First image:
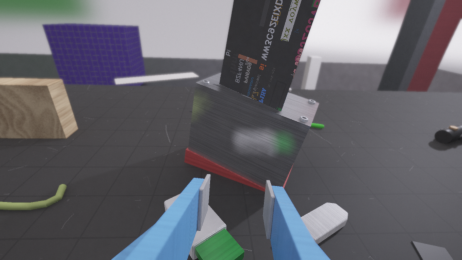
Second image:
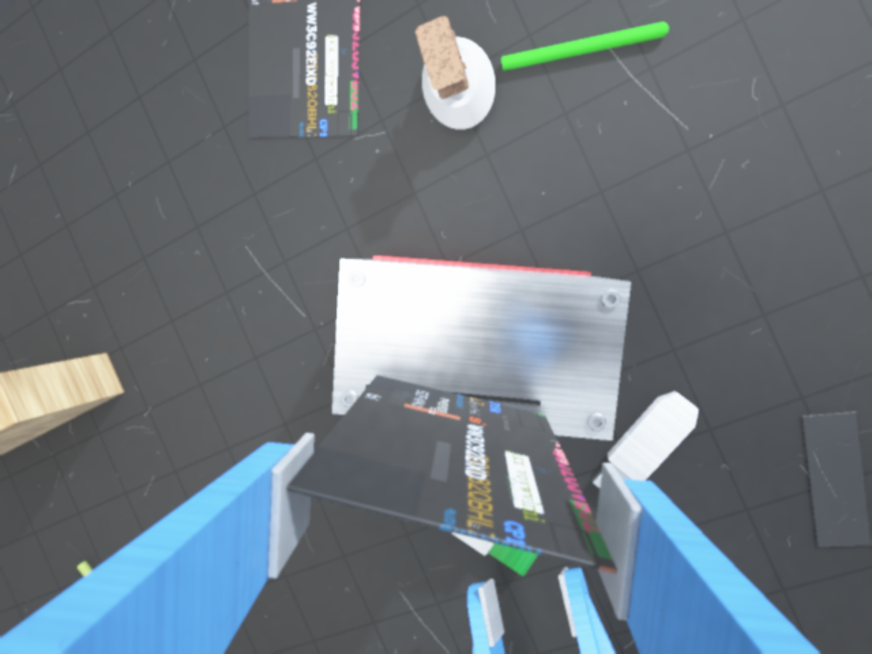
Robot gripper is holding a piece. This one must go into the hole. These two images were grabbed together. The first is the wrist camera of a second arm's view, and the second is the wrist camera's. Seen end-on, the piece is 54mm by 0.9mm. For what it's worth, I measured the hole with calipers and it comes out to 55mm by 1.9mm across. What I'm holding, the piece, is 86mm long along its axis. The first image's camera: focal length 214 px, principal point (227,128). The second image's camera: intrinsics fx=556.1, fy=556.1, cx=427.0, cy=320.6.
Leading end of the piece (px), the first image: (248,96)
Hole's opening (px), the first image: (244,95)
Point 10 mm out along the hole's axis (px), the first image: (248,82)
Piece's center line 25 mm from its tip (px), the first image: (256,62)
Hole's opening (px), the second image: (452,395)
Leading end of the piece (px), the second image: (460,396)
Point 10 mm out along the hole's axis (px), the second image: (450,403)
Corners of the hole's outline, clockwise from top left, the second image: (367,384), (539,400), (538,406), (366,390)
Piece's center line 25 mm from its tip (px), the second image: (458,419)
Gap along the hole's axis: 0 mm
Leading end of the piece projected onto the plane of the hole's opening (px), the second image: (460,395)
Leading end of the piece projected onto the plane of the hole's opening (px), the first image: (248,96)
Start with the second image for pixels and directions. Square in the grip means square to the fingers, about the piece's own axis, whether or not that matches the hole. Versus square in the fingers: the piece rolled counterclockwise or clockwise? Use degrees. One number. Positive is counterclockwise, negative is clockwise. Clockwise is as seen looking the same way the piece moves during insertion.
-8.4
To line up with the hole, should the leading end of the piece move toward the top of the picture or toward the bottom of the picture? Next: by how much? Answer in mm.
0 mm
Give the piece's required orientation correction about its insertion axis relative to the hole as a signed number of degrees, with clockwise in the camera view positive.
-8.4°
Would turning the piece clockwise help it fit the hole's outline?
No.
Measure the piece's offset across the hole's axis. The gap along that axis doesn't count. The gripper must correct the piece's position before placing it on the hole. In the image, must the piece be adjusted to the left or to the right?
To the left
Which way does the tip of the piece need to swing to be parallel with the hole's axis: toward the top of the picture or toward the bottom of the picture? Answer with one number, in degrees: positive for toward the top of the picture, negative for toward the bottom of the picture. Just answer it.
-0.2
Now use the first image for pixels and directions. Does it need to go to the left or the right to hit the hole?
left
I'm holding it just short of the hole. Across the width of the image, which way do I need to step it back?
To the left.
